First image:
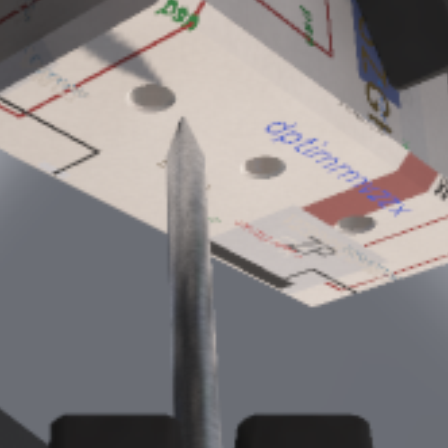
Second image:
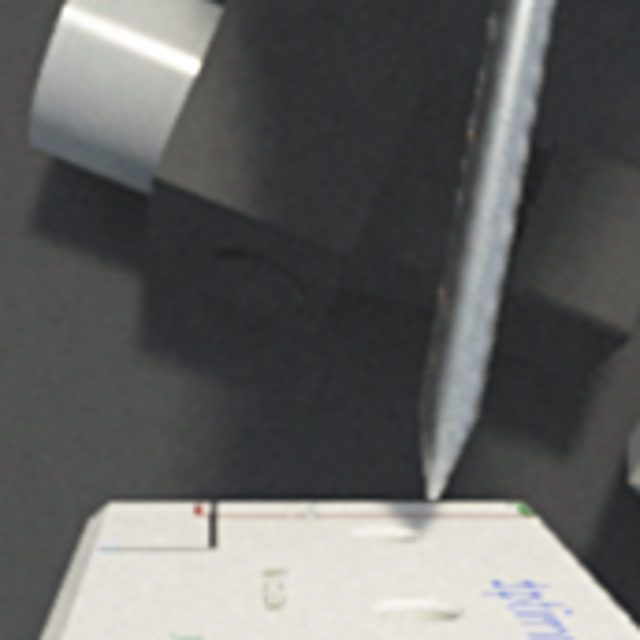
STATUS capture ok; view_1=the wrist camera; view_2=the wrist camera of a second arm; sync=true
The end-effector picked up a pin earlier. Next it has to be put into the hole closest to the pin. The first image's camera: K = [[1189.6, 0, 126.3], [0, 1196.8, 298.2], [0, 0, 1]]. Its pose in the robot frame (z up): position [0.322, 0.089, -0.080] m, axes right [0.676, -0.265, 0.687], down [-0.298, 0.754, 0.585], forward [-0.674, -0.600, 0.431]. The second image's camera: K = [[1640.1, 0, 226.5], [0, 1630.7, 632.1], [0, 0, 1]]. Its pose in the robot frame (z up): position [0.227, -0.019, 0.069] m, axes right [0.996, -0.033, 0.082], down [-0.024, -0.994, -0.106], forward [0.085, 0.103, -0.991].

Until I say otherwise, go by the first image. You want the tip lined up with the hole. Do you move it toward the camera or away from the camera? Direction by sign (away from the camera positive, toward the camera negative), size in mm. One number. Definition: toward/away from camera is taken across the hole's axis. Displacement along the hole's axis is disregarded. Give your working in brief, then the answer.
The first image: tip at (183, 118), hole at (150, 98)
The second image: tip at (431, 499), hole at (384, 535)
Let g be the gap along the axis, d the offset away from the first image's camera, and s the offset to the right in the first image
s ≈ 3.3 mm
In the first image it looks 2.0 mm out along the axis: 0.84 g + 0.54 d - 0.01 s = 2.0
In the second image it looks 2.4 mm out along the axis: 0.98 g - 0.17 d - 0.12 s = 2.4
Solving: g = 2.8 mm, d = -0.5 mm
Final answer: +0.5
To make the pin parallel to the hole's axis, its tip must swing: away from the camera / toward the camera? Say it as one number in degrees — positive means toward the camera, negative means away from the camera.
+15
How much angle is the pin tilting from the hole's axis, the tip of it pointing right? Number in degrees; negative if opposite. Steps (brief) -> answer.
Tip at (183, 118)
30 mm back along its center line: (194, 357)
If it were straight, that would be at (191, 399)
The difference has a component of 2.4 px right
At about 11.21 px/mm, that's 2.4 / 11.21 = 0.2 mm
Its back end leans asin(0.2 / 30) = 0° that way
Final answer: 0
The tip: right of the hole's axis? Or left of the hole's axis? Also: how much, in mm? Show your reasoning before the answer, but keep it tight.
Tip at (183, 118), hole at (150, 98)
Gap along the axis ≈ 2.7 mm
Pushed straight in, it lands at (182, 95)
Its miss has a component of 31.8 px right
Scale that way ≈ 9.68 px/mm
Offset = 31.8 / 9.68 = 3.3 mm
Final answer: Right, 3.3 mm
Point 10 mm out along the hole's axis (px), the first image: (152, 184)
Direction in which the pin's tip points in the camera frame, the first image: [0.00, -0.78, 0.63]
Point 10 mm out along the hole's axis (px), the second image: (388, 384)
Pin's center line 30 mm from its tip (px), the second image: (518, 35)
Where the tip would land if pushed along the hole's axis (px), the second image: (430, 541)
